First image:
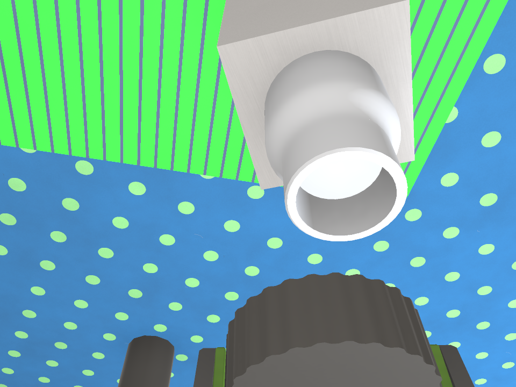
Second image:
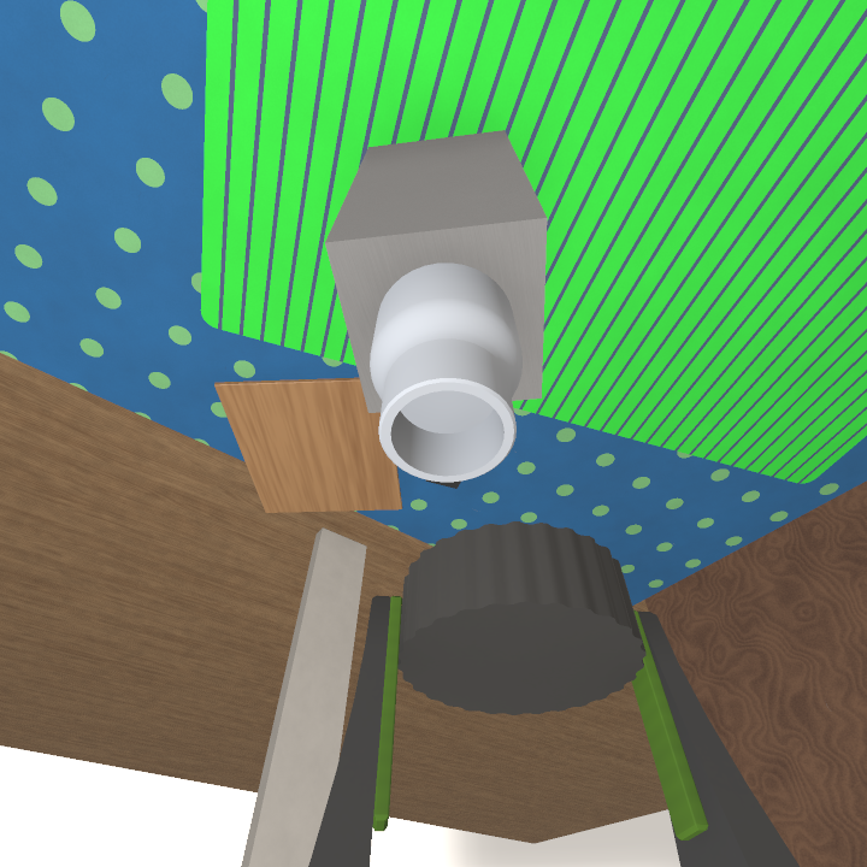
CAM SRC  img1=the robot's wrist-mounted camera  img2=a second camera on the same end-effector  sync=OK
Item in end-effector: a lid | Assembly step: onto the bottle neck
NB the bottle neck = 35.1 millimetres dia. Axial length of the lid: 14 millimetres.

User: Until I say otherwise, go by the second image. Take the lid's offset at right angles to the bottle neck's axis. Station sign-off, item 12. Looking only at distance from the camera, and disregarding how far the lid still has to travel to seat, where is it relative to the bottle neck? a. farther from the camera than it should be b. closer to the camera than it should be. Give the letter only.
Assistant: a
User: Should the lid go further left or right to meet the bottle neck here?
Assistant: left
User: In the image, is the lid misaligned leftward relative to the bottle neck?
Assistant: No
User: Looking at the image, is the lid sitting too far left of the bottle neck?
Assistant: No
